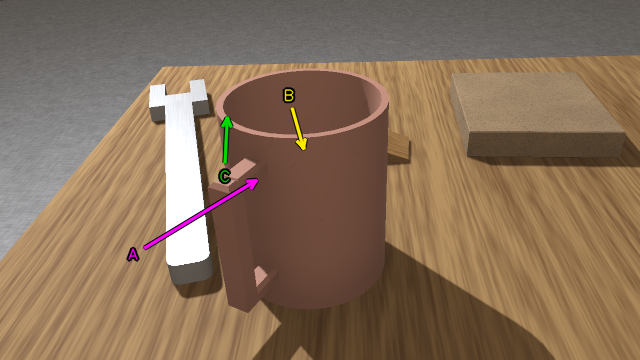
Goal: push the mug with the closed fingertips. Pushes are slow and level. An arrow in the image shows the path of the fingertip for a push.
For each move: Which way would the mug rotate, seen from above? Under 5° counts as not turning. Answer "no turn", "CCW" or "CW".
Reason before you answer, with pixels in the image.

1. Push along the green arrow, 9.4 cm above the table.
Center of mass: (303, 201)
Path: (225, 162) to (227, 118)
Looking along the push, its line passes 3.6 cm left of the center of mass.
Pushing on the left turns it clockwise.
Answer: CW
